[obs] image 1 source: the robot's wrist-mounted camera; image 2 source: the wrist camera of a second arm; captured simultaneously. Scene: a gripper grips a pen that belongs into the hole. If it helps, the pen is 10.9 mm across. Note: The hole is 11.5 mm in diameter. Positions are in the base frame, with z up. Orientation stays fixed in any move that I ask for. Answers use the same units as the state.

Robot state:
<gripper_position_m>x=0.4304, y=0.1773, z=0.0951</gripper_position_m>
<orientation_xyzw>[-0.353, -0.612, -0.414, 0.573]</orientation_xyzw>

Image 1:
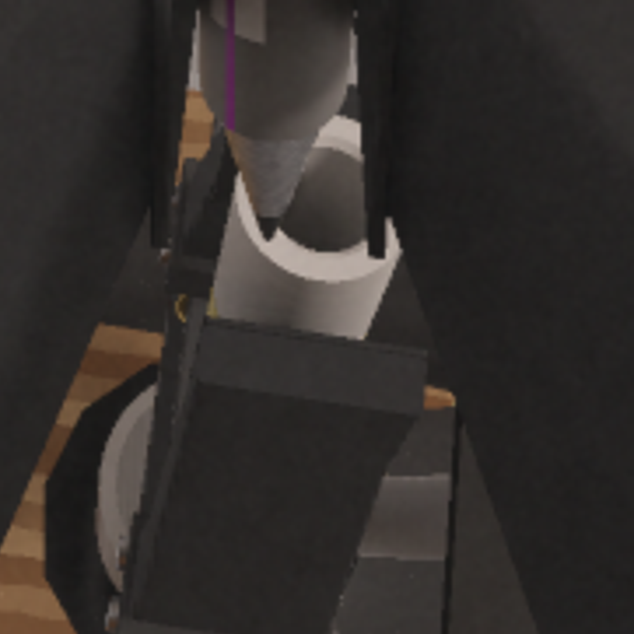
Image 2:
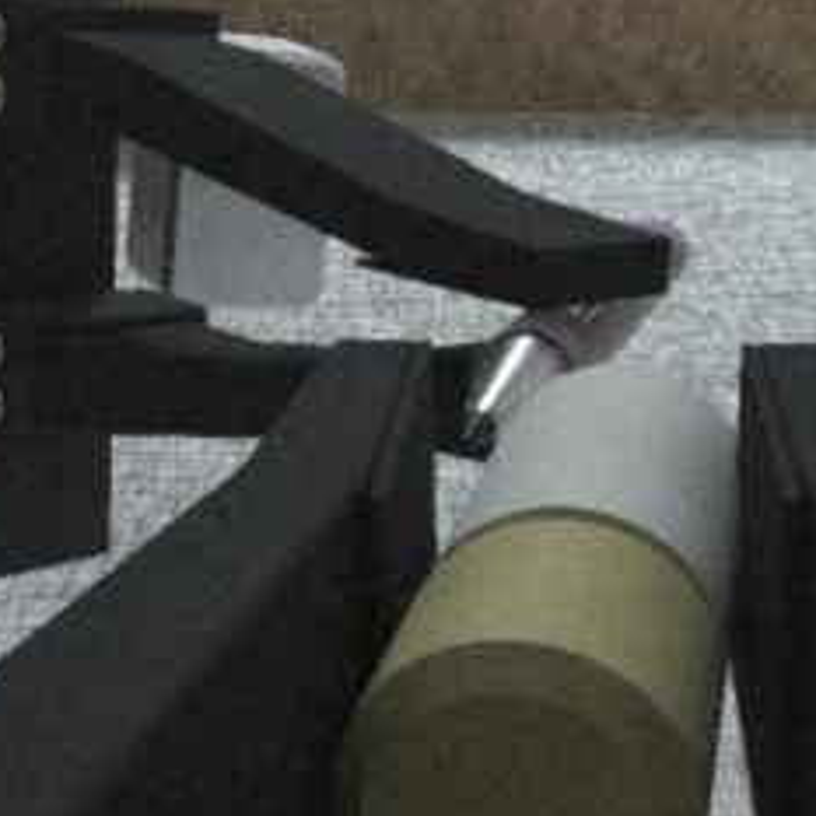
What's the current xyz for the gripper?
x=0.4304, y=0.1773, z=0.0951

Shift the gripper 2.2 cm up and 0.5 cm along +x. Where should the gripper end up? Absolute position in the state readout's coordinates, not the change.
x=0.4354, y=0.1773, z=0.1171
